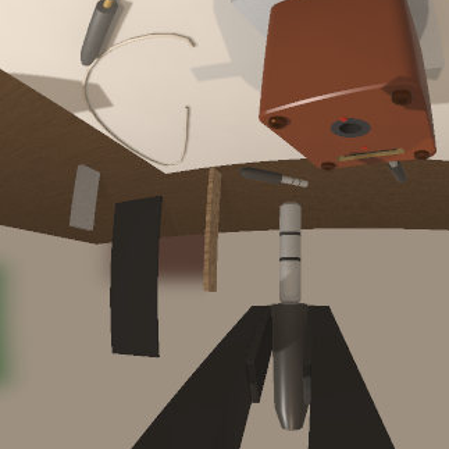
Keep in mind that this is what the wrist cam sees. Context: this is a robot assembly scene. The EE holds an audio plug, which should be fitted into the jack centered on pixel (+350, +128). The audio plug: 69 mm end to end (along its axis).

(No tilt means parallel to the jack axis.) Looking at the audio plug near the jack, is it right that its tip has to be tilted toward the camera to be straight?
No
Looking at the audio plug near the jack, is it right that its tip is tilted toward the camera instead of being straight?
Yes
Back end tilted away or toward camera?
away
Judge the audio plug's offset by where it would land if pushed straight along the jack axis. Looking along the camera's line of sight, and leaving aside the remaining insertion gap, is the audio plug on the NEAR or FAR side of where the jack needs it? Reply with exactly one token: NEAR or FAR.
FAR
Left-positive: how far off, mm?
18.1 mm
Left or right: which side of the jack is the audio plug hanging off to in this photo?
left
